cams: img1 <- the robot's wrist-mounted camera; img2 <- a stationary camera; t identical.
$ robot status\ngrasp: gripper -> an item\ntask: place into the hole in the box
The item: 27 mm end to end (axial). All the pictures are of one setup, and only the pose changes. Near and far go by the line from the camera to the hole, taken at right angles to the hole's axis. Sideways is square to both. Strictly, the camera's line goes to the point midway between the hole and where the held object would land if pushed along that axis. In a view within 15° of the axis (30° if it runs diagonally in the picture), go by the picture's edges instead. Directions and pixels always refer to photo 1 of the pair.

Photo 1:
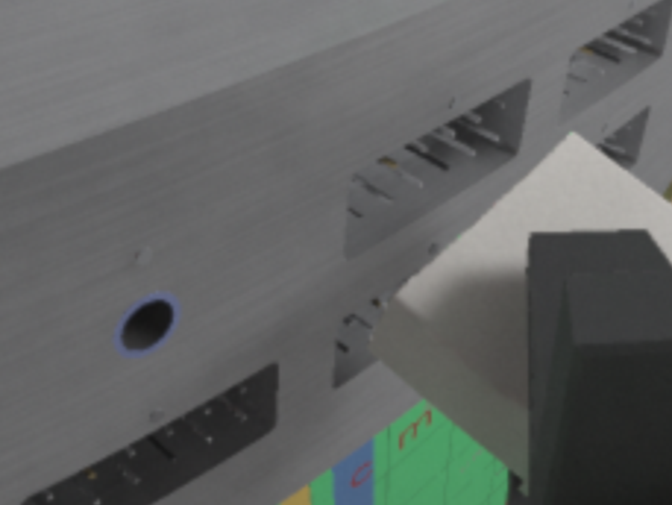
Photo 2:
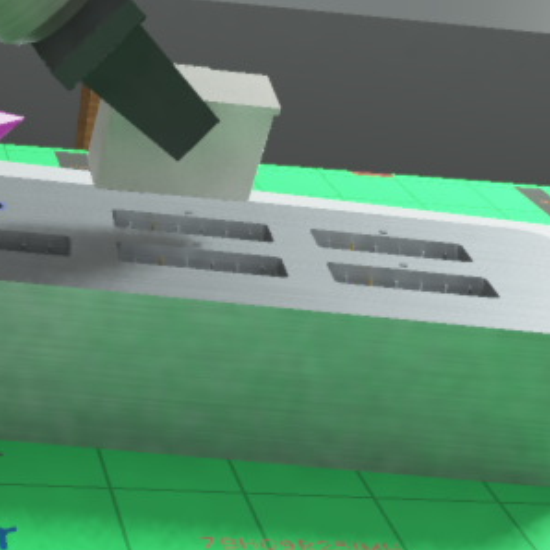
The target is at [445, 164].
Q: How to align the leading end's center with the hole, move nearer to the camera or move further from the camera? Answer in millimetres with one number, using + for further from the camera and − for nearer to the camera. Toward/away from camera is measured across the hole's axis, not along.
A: 4.7
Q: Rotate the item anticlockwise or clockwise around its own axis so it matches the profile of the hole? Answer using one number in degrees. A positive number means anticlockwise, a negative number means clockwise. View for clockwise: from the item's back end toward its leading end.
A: -9
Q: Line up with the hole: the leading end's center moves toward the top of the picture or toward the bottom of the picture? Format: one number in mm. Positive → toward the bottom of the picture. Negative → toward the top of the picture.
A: -6.5
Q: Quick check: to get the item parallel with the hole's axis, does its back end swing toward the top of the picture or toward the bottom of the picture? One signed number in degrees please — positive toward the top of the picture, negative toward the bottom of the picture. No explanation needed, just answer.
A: 10
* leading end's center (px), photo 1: [475, 236]
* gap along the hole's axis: 11.7 mm

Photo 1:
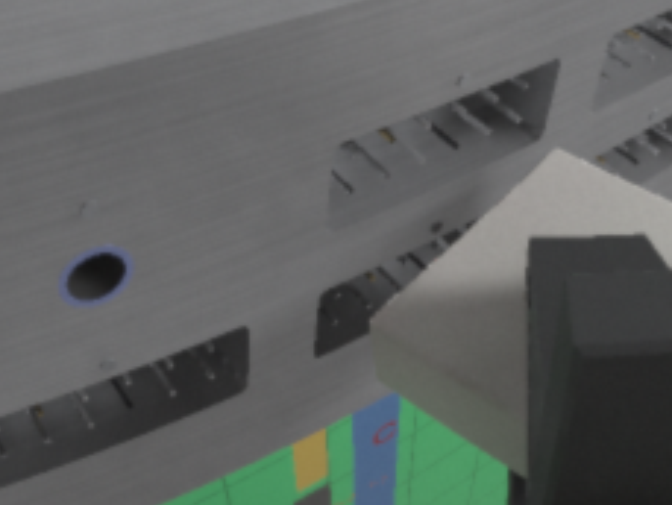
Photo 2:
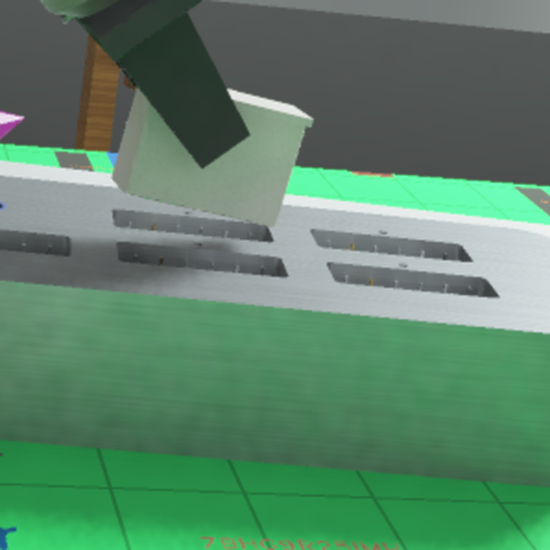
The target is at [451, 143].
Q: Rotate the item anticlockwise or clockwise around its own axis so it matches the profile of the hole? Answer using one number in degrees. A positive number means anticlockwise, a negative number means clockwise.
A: -11
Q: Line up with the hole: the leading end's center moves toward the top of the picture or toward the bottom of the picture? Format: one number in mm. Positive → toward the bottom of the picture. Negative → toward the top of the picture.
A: -10.3
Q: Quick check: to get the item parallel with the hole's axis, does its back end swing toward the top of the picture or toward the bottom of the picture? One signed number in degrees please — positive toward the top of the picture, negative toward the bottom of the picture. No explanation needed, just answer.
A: -10
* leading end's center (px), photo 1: [471, 261]
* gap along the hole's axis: 9.6 mm

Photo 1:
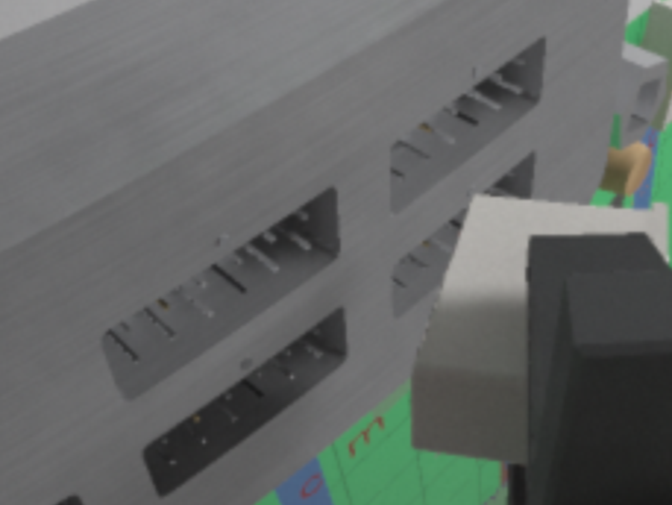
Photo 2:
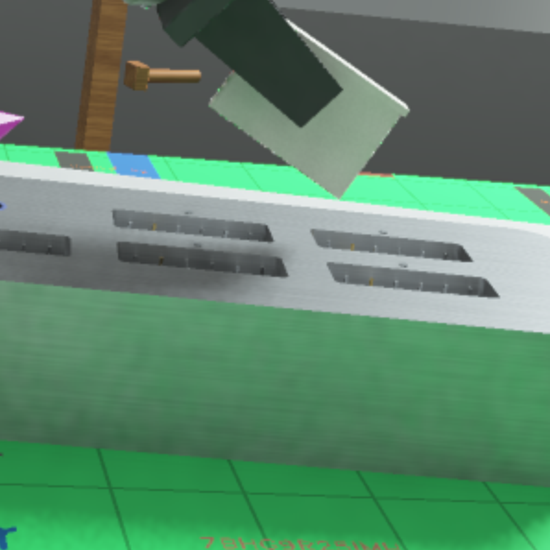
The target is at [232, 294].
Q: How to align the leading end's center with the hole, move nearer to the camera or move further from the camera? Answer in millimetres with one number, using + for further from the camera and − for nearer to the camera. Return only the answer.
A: -9.4
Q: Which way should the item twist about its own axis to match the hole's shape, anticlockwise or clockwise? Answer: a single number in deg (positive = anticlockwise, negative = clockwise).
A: 11
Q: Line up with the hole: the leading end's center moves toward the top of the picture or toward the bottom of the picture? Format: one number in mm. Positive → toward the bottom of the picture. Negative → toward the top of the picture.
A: 14.6
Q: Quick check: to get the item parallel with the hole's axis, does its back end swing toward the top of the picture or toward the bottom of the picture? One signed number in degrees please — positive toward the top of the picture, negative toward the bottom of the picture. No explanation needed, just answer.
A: -25
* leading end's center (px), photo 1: [445, 311]
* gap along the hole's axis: 21.5 mm

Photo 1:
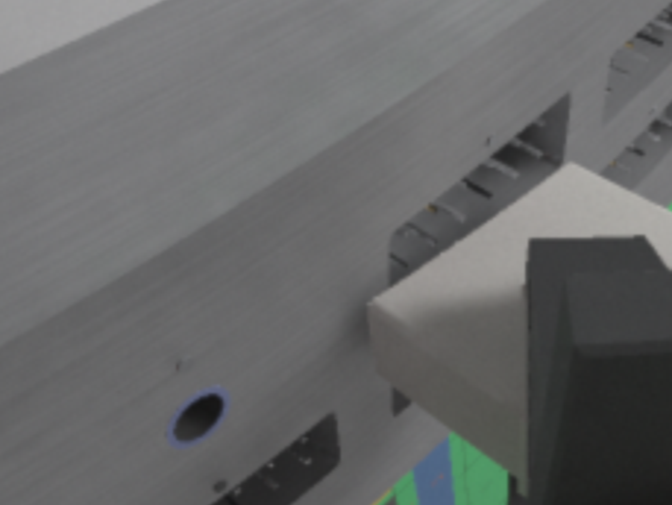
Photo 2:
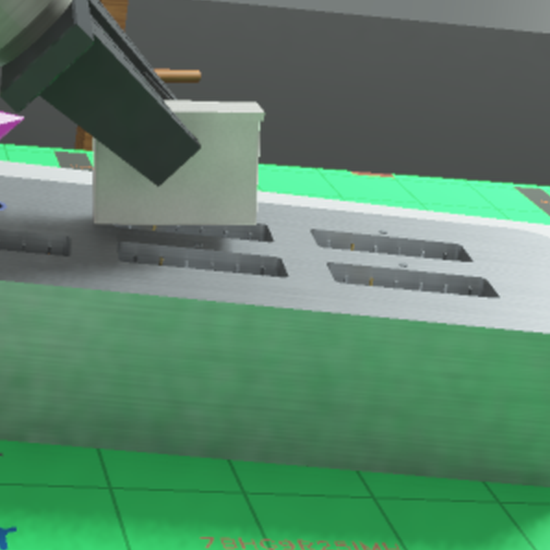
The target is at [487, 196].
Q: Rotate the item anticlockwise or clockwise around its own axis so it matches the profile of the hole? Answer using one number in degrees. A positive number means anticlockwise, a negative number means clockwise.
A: 0
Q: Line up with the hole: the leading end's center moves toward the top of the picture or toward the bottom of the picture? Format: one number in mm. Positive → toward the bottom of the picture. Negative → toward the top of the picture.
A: -8.7
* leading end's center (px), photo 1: [478, 265]
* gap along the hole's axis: 3.4 mm

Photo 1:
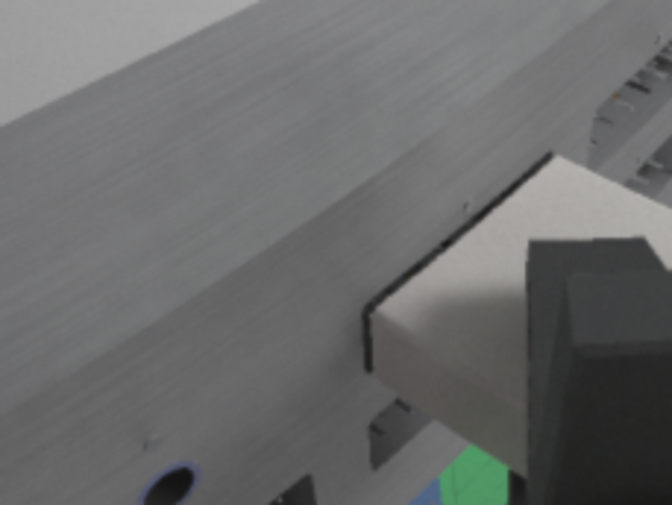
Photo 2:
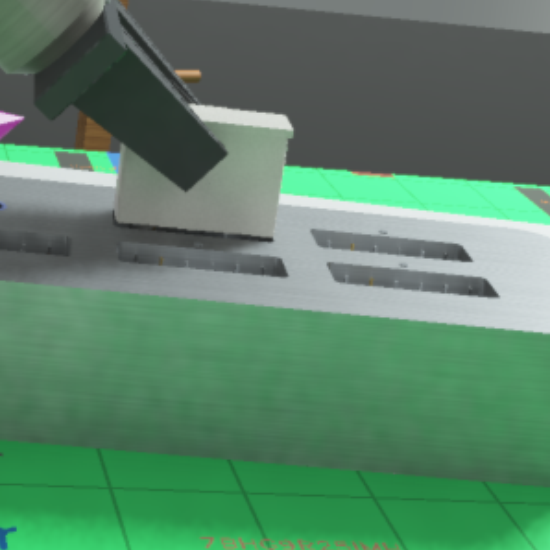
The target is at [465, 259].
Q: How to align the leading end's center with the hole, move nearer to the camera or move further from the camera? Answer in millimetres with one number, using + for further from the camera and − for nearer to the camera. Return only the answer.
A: 0.0
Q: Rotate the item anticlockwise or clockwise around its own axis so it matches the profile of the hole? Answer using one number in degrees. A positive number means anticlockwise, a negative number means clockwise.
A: 0
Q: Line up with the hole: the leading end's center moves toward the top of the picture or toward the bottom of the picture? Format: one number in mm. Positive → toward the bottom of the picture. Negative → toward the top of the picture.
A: 0.0
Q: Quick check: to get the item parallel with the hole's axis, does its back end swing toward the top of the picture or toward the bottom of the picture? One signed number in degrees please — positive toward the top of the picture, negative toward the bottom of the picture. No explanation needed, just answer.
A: 0
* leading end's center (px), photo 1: [471, 263]
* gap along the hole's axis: 1.1 mm

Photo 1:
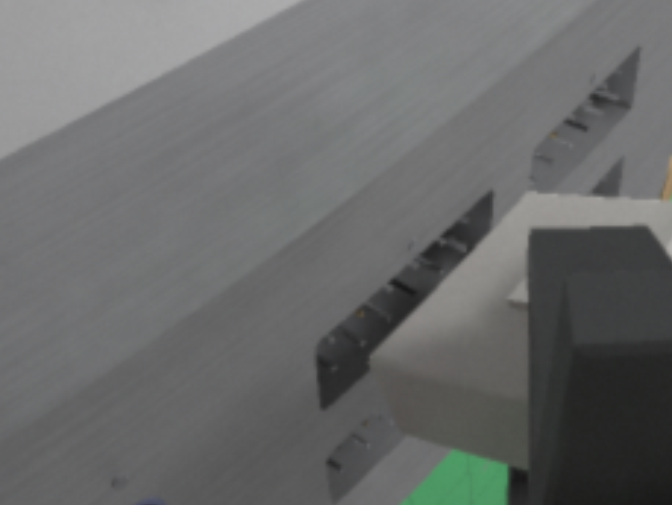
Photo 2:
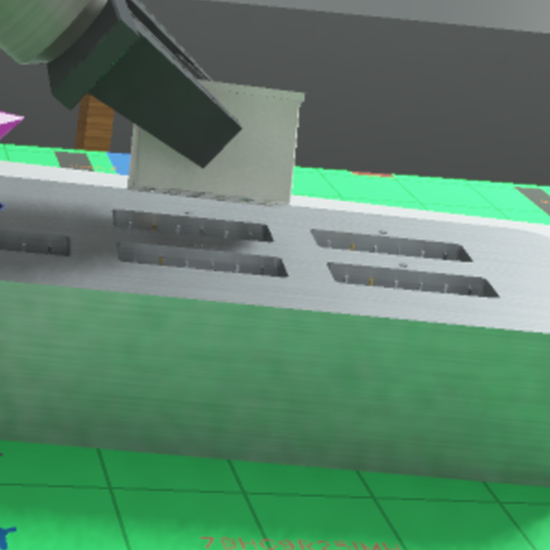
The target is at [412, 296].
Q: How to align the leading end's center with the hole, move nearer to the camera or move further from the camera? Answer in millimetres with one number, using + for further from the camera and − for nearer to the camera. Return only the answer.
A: -1.6
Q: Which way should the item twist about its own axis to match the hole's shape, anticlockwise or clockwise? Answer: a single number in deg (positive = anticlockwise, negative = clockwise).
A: -2
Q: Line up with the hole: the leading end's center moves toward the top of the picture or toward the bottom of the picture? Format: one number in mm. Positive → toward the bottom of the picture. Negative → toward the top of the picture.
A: 2.4
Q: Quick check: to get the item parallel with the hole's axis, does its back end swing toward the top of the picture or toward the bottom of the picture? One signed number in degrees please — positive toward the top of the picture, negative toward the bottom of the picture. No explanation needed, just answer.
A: -13
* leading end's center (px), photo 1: [470, 308]
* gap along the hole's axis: 7.6 mm
